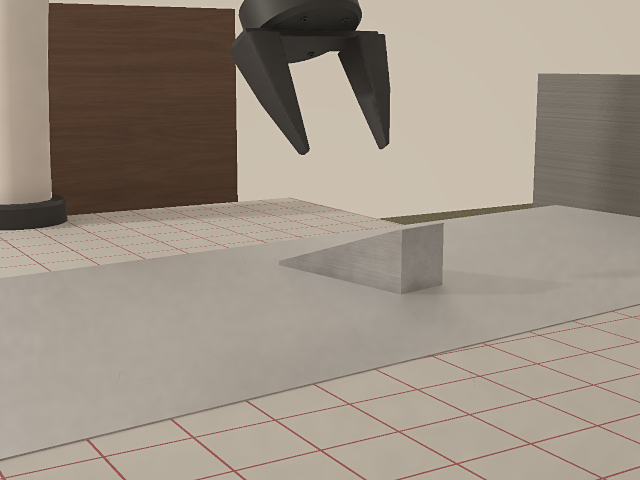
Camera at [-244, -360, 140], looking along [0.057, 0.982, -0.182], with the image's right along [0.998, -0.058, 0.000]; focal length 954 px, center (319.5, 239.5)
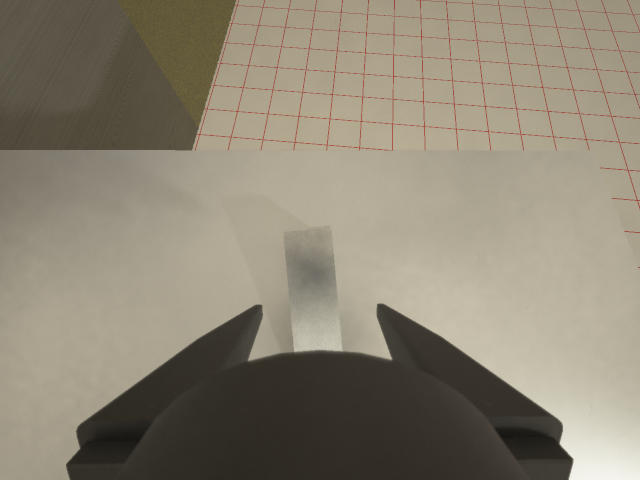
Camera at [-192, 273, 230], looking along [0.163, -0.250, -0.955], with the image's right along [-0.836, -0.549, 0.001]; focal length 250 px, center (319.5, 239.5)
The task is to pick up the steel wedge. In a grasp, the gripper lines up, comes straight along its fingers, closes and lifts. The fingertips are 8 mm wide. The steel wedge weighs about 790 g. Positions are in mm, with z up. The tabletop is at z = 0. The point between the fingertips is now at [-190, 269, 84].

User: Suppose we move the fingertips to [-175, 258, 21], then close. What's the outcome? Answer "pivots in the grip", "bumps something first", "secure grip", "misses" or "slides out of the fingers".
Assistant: secure grip

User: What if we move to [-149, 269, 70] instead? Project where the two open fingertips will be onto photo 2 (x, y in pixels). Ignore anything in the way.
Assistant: [217, 275] and [316, 274]

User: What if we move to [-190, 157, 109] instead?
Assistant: [371, 140] and [481, 139]

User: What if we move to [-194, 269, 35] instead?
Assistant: [281, 314] and [367, 314]

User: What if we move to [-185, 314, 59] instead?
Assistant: [221, 370] and [325, 369]
